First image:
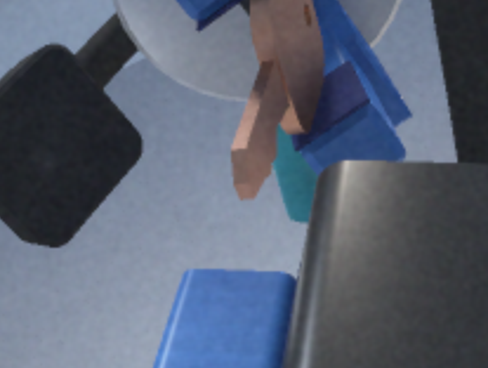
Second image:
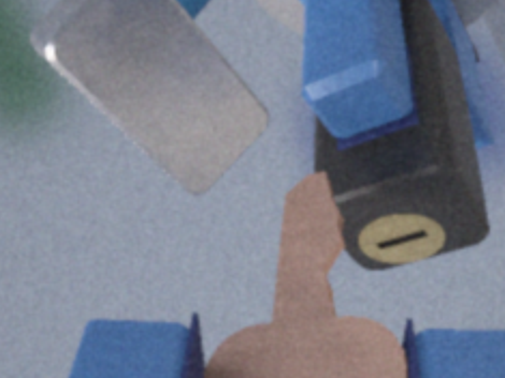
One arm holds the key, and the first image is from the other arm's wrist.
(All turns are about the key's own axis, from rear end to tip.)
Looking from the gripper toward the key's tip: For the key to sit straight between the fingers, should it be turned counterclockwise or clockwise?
clockwise
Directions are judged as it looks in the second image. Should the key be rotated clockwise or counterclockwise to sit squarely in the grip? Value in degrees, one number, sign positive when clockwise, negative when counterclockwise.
21
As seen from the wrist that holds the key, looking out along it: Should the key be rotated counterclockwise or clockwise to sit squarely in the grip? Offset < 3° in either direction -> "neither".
clockwise
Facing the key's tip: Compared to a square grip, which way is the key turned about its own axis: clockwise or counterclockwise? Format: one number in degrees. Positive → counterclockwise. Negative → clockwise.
-21
